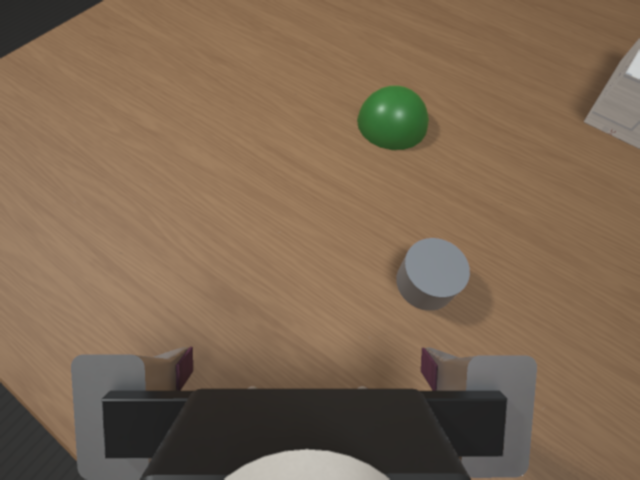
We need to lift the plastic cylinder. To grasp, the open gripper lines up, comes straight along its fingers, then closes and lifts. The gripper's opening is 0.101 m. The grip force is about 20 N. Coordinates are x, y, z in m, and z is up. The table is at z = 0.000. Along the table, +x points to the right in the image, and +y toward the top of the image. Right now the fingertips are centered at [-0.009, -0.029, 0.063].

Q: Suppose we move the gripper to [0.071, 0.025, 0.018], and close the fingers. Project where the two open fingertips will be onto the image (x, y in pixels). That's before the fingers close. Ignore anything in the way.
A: [355, 283] and [516, 285]

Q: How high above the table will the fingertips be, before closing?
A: 0.018 m

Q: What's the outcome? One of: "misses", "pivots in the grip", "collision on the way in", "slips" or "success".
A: success
